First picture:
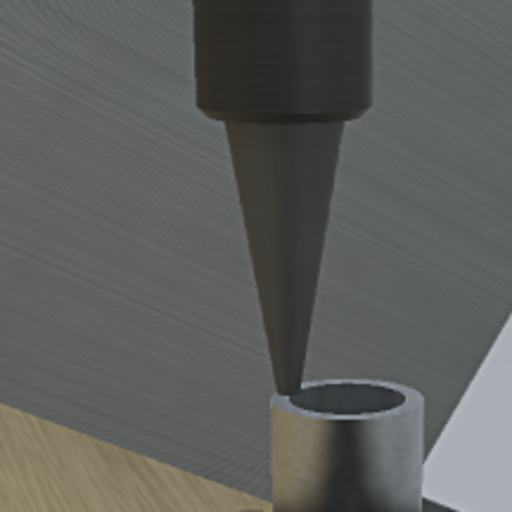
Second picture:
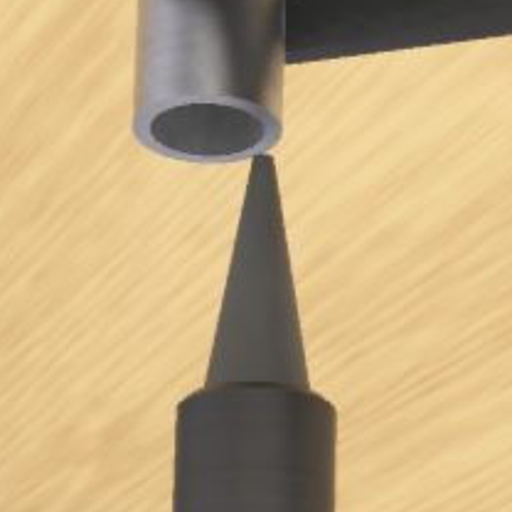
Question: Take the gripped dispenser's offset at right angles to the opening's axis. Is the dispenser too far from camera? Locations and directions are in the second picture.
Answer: Yes
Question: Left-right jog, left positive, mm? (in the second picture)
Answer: 6 mm
